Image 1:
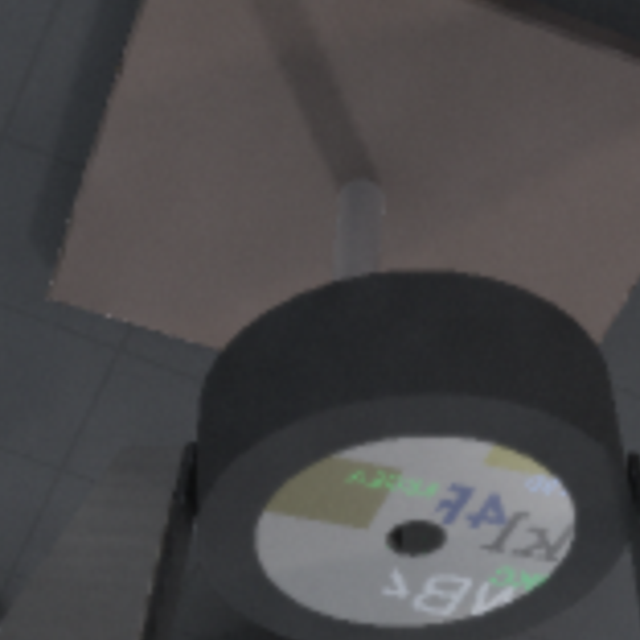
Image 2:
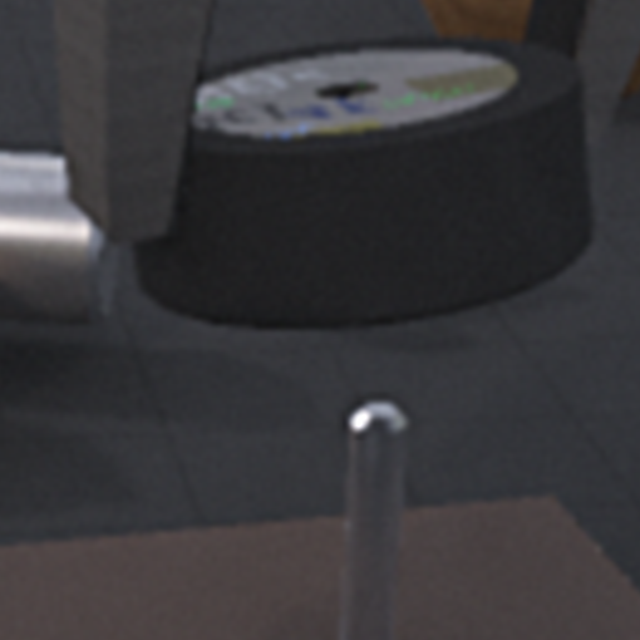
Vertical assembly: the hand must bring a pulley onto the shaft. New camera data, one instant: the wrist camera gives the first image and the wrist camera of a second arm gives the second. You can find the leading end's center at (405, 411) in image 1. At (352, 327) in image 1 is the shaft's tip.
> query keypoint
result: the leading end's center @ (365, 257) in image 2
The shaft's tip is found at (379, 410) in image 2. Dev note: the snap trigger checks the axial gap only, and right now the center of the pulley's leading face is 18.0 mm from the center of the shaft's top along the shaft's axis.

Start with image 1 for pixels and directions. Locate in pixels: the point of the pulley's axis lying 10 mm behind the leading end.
(411, 489)
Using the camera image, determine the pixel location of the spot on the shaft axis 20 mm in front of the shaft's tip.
(343, 452)
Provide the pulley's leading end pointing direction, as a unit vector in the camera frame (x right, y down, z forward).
[-0.08, -0.79, 0.61]
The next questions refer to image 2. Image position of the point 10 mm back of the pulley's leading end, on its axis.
(353, 152)
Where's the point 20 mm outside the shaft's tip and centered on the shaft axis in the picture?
(390, 214)
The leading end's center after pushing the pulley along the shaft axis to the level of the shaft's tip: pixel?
(355, 437)
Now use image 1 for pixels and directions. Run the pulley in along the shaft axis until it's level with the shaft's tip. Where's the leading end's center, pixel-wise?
(408, 300)
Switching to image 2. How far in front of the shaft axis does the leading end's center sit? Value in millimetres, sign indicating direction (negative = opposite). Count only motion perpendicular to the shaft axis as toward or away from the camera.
7
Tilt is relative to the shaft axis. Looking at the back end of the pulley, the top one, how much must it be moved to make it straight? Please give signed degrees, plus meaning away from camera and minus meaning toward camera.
-2.6°
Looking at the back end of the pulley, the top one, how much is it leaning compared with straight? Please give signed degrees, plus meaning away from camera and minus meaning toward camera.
+2.6°
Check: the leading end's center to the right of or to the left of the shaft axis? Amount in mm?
2 mm left
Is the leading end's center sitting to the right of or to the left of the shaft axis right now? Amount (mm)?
2 mm left
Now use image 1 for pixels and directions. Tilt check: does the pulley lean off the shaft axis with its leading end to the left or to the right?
Left
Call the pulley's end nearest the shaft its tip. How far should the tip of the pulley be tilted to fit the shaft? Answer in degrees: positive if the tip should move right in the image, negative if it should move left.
+5.2°
